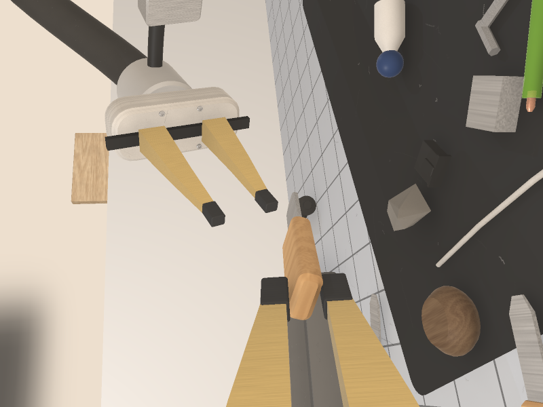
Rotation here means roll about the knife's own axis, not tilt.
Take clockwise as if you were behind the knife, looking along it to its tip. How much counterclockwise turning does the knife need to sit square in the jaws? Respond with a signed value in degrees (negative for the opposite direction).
20

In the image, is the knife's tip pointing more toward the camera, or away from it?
away
